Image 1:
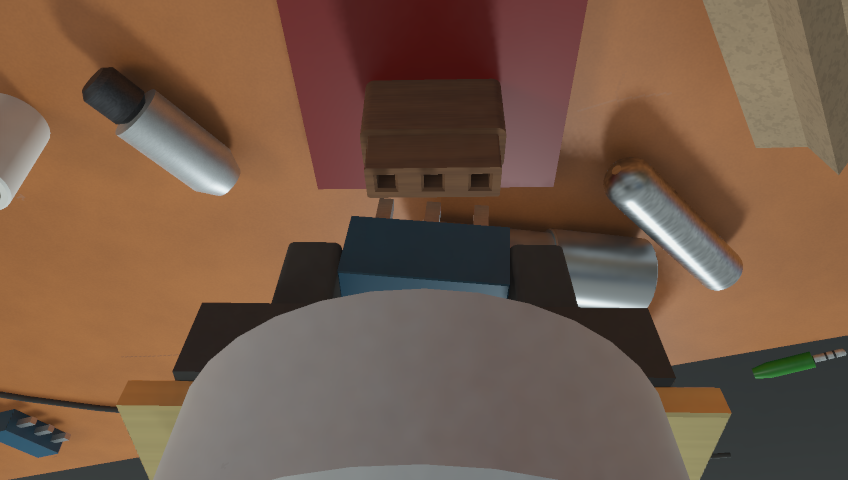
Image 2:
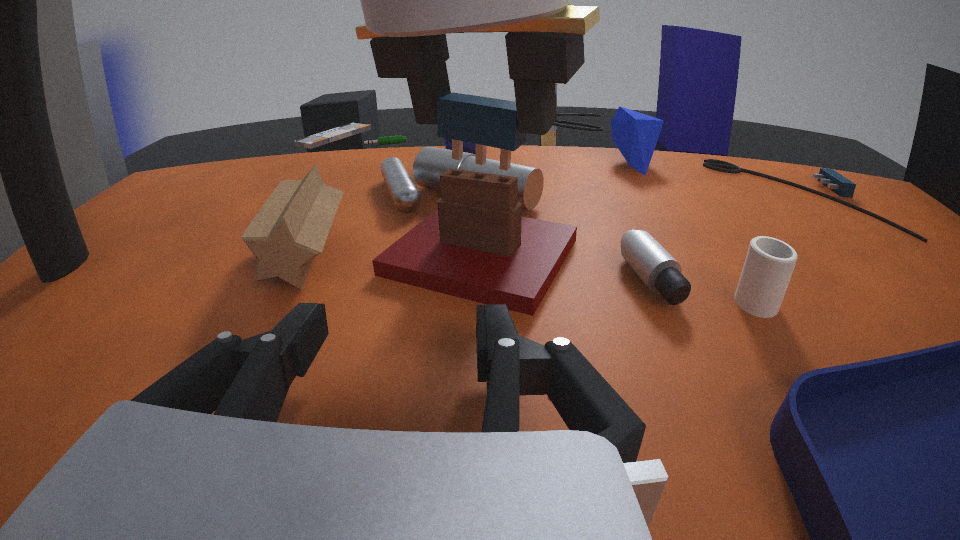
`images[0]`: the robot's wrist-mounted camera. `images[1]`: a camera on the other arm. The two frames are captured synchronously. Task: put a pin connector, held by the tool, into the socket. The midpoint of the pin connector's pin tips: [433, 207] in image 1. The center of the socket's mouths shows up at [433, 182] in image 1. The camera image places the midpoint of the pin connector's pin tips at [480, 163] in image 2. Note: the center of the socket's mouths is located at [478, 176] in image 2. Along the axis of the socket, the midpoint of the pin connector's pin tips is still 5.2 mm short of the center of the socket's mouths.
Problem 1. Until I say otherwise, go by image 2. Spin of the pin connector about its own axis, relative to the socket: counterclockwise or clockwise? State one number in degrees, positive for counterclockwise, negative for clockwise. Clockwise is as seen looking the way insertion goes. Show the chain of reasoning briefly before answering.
Across its leading end, its midline runs from [454, 157] to [508, 169]
Matched to the socket, that would run from [453, 157] to [509, 168]
So it's rolled about 2° clockwise
So: -2

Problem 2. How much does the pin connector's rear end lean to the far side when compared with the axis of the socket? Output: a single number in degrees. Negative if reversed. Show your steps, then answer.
If it were straight, the pin connector would be seen about 72° from end-on
It's seen about 67° from end-on
Its rear end leans 72 - 67 = 5° to the near side, so its leading end points to the far side
So: -5

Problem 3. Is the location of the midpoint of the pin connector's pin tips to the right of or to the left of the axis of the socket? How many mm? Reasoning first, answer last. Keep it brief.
Leading end at [480, 163], socket at [478, 176]
Gap along the axis ≈ 5.2 mm
Pushed straight in, it lands at [480, 173]
Its miss has a component of 2.9 px right
Scale that way ≈ 2.21 px/mm
Offset = 2.9 / 2.21 = 1.3 mm
So: Right, 1.3 mm

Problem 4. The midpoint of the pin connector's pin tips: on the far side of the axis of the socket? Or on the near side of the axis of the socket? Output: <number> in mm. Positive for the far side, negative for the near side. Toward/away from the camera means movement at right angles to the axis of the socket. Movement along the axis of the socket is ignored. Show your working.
Image 2: leading end at [480, 163], socket at [478, 176]
Image 1: leading end at [433, 207], socket at [433, 182]
Let g be the gap along the axis, d the offset away from image 2's camera, and s the offset to the right in image 2
s ≈ 1.3 mm
In image 2 it looks 6.0 mm out along the axis: 0.94 g + 0.33 d = 6.0
In image 1 it looks 0.2 mm across the axis (right is positive): 0.44 d - 0.9 s = 0.2
Solving: g = 5.3 mm, d = 3.1 mm
So: +3.1

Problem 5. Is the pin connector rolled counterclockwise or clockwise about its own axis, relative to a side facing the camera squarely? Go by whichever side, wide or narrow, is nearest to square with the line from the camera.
Clockwise
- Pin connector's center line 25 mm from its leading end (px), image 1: [424, 282]
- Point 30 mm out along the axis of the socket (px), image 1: [432, 277]
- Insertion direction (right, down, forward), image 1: [0.01, -0.76, 0.65]
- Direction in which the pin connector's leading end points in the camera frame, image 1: [0.09, -0.71, 0.70]
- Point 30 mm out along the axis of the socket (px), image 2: [476, 110]
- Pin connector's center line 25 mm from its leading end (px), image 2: [481, 110]
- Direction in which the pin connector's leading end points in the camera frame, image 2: [-0.01, 0.80, 0.60]
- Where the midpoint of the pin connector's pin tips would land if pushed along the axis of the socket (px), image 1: [433, 192]
